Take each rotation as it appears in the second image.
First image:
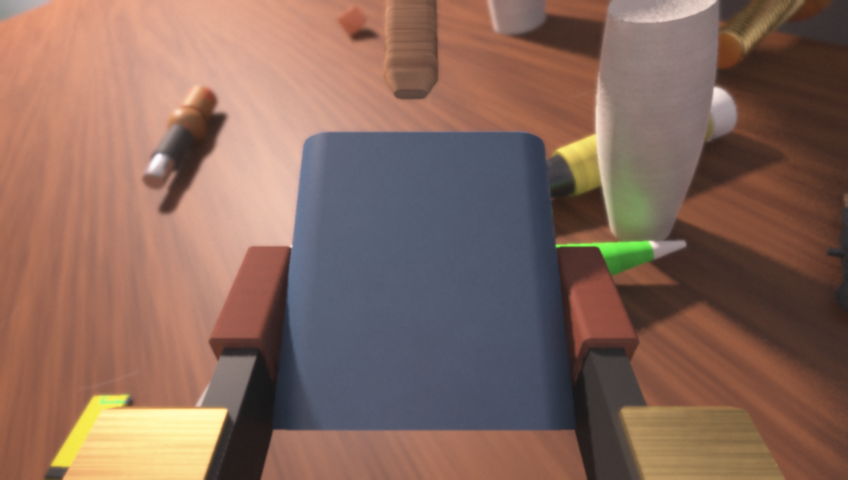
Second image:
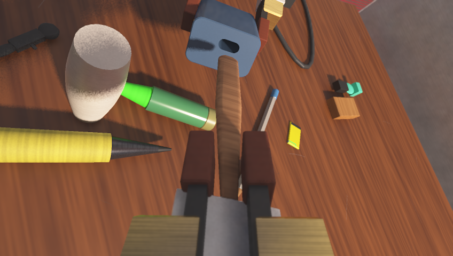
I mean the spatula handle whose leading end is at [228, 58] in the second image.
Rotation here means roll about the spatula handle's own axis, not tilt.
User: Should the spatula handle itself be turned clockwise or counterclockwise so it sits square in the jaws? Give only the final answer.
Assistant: counterclockwise
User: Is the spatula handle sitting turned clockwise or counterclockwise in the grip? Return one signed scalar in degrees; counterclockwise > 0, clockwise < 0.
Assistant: -19
